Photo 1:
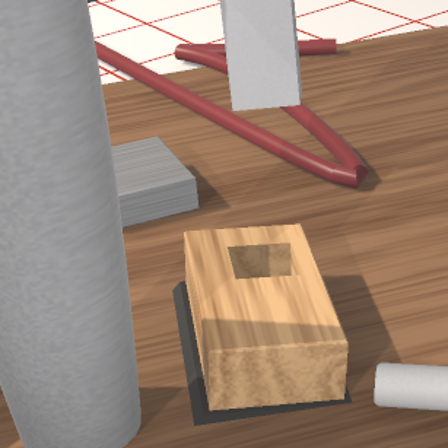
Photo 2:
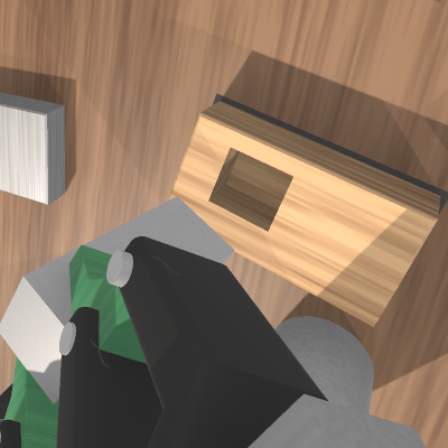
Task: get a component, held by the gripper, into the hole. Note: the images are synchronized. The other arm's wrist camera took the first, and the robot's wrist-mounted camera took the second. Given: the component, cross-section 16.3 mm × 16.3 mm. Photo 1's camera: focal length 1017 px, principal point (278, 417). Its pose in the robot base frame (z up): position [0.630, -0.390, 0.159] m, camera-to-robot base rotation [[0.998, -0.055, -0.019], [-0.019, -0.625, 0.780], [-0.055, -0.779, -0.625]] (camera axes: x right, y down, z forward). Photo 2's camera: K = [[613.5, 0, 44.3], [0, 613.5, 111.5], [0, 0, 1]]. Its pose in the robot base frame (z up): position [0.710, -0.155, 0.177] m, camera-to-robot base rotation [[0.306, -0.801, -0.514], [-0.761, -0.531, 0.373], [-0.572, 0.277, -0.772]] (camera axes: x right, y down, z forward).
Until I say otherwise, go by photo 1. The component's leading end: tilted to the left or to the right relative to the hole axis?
right

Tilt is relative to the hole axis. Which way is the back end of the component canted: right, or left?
It's canted left.

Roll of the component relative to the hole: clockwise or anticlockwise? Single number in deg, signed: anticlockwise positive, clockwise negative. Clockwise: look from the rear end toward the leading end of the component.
-12

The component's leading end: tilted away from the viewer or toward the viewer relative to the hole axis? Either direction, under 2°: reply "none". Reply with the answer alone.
toward

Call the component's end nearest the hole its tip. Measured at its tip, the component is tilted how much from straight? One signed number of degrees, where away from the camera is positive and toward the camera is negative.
-10°

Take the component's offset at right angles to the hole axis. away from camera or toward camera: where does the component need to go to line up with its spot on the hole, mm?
toward camera, 1.2 mm

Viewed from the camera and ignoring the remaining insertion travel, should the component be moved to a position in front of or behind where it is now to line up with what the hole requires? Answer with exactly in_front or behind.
in_front

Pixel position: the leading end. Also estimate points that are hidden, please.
(268, 101)

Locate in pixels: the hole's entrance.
(263, 260)

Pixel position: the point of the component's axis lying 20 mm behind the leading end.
(259, 15)

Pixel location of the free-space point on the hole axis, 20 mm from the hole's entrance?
(264, 193)

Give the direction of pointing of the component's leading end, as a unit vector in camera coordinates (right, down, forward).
[0.10, 0.88, 0.47]

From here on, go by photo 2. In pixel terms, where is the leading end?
(187, 246)

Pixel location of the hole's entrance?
(249, 189)

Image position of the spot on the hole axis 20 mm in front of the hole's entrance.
(226, 214)

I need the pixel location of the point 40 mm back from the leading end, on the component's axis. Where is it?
(60, 326)

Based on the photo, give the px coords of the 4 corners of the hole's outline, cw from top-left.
(230, 147), (293, 176), (268, 231), (208, 200)

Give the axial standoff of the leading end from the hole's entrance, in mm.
44.1 mm

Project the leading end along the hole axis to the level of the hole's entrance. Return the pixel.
(246, 184)

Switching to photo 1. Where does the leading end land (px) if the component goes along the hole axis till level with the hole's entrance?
(266, 258)

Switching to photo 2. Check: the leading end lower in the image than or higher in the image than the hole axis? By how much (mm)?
higher, 1.1 mm

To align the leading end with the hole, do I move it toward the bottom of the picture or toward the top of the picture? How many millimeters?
down, 1.1 mm

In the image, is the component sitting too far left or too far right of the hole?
Left

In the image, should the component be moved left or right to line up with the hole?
Right
